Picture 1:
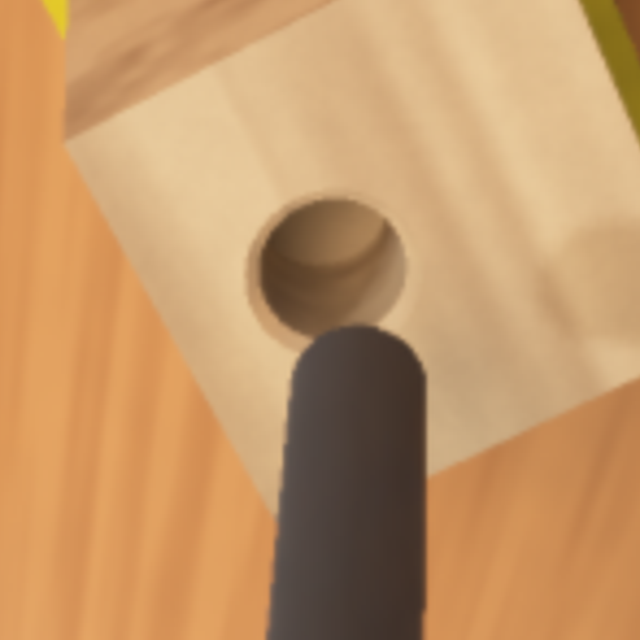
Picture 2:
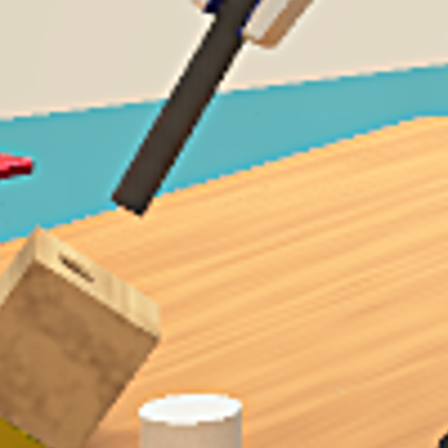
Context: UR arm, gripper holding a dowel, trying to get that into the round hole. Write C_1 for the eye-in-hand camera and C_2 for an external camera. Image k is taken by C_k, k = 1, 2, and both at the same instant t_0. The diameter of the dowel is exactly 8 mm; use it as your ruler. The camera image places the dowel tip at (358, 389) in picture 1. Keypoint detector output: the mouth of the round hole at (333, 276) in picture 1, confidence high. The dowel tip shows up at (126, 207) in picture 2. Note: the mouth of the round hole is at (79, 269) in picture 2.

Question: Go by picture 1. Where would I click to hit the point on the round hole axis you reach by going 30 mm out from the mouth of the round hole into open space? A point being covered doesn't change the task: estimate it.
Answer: (370, 495)
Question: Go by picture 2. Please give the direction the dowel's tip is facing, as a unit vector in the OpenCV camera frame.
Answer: [-0.51, 0.86, 0.06]
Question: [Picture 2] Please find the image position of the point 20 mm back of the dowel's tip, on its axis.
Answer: (174, 125)
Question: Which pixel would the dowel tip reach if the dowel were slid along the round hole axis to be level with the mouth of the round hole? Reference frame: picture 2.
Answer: (80, 270)
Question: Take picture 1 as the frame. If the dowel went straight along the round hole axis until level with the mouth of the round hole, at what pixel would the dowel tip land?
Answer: (338, 275)
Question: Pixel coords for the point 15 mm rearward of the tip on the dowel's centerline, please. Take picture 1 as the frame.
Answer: (352, 515)
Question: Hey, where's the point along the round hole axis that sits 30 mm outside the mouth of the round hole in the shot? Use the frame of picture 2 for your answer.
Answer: (162, 155)
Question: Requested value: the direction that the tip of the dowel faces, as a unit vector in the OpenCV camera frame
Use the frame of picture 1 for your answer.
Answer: [0.05, -0.63, 0.77]
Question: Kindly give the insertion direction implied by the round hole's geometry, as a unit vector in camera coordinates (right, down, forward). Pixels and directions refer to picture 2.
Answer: [-0.59, 0.80, 0.05]
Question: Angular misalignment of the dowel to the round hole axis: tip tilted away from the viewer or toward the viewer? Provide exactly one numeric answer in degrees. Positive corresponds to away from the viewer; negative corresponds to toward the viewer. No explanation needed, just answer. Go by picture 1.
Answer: -0.5
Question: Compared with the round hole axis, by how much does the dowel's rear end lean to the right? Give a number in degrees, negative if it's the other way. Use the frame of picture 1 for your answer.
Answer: -5.7
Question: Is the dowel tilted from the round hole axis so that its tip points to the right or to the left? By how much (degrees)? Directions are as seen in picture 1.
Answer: 5.7° right
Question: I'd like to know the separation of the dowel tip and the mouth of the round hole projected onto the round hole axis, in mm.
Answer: 16.7
